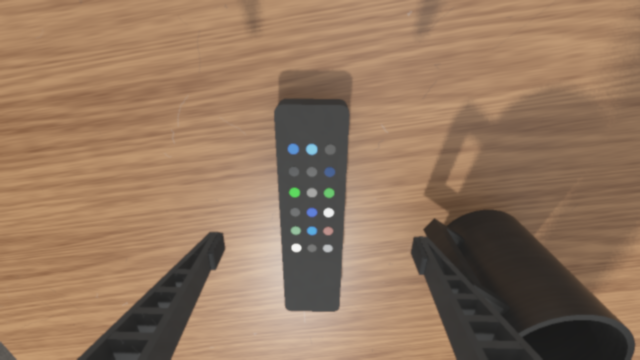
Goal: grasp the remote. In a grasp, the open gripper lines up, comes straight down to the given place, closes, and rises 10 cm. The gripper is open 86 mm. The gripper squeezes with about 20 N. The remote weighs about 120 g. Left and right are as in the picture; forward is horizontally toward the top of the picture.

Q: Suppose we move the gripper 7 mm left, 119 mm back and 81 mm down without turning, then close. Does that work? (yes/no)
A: yes

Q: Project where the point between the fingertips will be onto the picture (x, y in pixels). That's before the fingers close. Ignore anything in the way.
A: (311, 295)

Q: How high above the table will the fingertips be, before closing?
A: 12 mm
